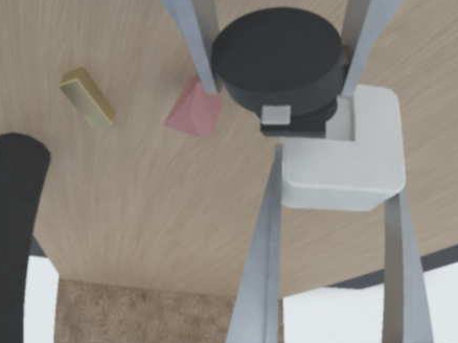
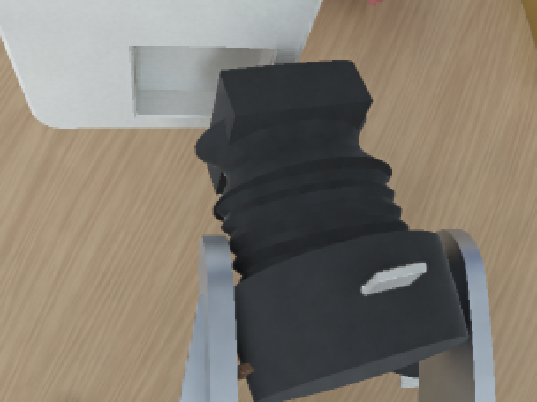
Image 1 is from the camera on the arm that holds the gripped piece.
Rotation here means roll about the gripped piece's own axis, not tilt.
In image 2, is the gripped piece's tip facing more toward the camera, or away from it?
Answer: Away
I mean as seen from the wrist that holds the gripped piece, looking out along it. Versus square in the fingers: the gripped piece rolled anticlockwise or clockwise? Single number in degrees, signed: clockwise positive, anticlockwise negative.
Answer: +2.6
